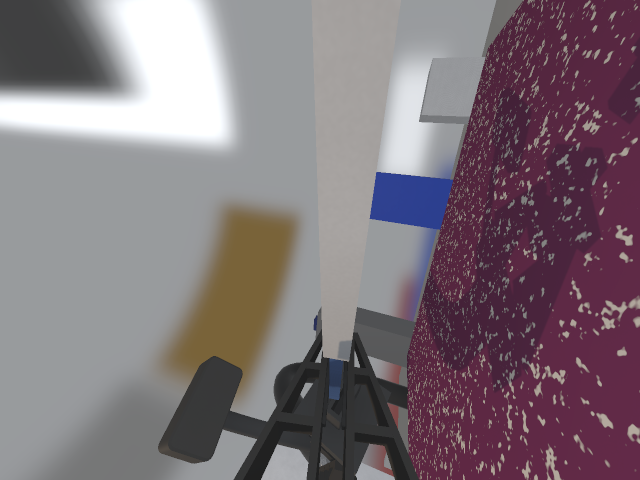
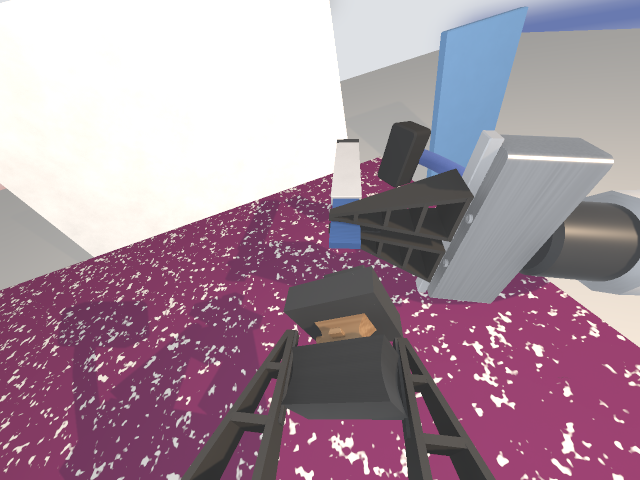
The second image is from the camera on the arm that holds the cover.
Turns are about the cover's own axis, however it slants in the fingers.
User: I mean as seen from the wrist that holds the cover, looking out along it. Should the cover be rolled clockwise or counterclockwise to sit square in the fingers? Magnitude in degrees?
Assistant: clockwise, 25 degrees
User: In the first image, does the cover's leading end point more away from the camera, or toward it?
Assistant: toward
